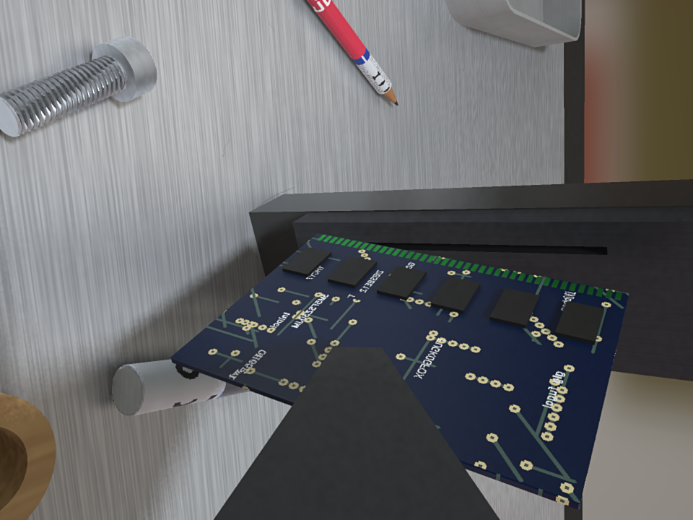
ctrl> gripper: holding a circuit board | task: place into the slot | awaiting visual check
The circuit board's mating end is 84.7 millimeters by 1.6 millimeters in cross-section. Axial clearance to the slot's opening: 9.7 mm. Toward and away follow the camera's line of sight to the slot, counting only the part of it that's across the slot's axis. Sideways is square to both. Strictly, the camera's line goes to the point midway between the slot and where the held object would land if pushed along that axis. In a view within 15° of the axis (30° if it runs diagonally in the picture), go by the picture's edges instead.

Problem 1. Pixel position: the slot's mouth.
(444, 247)

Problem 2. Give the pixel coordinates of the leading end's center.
(453, 261)

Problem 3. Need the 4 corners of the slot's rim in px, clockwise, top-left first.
(324, 241), (600, 246), (600, 254), (325, 247)

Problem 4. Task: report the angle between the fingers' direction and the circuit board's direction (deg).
29

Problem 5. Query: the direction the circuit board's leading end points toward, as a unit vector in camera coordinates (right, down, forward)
[0.48, -0.47, 0.74]

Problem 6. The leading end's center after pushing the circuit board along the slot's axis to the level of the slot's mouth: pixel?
(466, 247)

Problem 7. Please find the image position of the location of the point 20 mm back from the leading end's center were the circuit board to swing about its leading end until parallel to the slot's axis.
(423, 295)

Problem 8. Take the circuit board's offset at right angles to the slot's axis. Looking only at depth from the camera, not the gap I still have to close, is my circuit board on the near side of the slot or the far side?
It's on the near side.

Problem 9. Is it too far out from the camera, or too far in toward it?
Too far in toward the camera, 5 mm.

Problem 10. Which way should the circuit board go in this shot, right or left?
It should go left.

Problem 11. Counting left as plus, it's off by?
-5 mm

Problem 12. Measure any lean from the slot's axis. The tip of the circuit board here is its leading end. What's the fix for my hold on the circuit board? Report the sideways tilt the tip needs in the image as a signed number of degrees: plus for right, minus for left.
4°

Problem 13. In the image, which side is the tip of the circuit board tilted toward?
Left

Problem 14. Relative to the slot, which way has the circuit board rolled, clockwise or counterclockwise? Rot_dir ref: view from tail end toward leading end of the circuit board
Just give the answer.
clockwise

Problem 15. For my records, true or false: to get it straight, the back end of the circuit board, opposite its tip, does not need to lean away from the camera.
True
